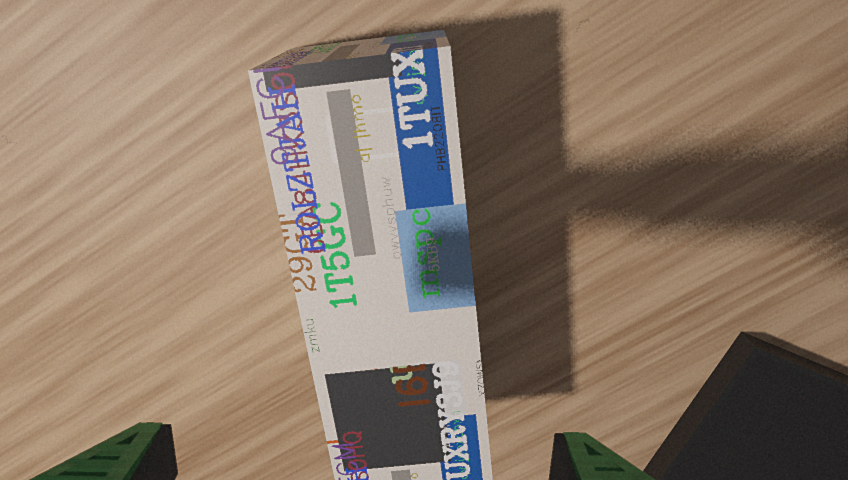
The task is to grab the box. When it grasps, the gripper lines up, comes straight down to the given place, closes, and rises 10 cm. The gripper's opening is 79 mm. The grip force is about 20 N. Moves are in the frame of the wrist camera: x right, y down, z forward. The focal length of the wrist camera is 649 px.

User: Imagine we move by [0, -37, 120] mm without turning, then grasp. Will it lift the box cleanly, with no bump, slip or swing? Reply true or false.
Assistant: true

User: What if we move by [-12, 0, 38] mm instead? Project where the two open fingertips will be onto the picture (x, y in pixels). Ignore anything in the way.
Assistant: [186, 402] and [479, 409]

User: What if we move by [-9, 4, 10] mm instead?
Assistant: [153, 450] and [503, 458]

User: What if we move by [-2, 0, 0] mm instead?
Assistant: [166, 448] and [542, 456]
